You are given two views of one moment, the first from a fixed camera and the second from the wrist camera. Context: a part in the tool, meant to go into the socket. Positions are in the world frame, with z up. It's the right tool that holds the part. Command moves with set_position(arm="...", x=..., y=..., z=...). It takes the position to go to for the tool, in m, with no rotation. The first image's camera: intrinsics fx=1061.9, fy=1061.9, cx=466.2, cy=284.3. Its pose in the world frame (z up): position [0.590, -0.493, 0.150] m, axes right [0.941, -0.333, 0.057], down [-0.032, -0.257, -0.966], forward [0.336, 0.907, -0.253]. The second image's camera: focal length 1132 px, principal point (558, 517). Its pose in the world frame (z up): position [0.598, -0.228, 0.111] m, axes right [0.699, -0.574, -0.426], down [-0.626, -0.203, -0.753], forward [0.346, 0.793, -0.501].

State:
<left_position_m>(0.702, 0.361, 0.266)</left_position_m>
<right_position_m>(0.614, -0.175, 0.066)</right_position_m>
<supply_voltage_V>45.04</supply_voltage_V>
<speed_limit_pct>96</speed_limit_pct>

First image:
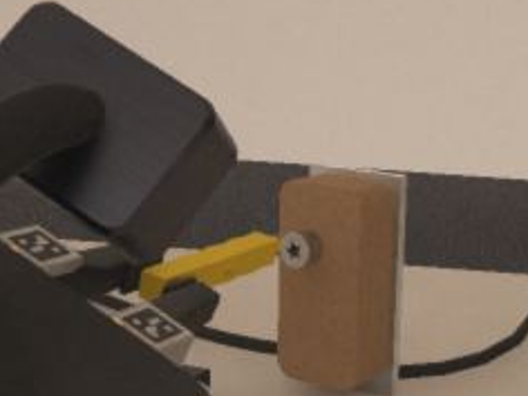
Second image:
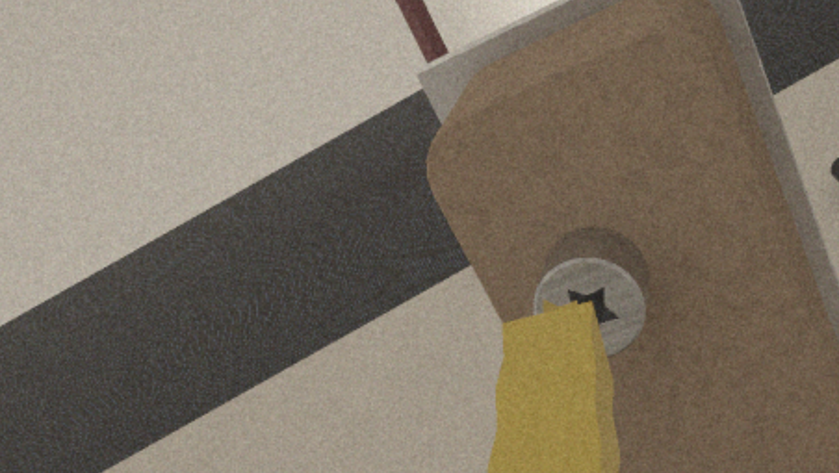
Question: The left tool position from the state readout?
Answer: (0.702, 0.361, 0.266)
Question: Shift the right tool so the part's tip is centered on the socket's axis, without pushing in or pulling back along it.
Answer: set_position(arm="right", x=0.614, y=-0.176, z=0.062)
